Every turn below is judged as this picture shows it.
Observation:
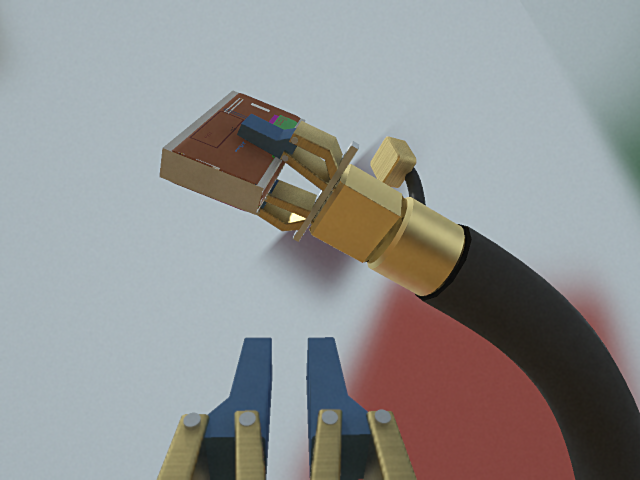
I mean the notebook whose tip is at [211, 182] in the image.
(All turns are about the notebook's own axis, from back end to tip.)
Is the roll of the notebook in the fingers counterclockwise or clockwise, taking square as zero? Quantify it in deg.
Counterclockwise, 9°
